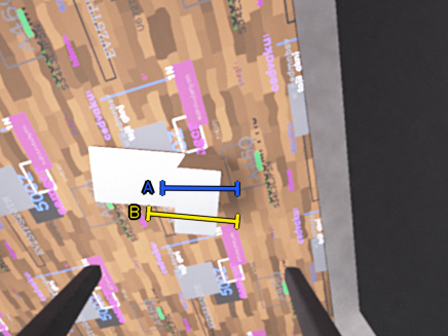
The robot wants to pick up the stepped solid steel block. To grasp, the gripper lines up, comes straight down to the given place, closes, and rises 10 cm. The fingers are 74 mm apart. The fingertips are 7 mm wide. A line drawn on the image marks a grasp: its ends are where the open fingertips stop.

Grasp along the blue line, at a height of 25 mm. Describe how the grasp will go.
It's held firmly, and lifts cleanly.
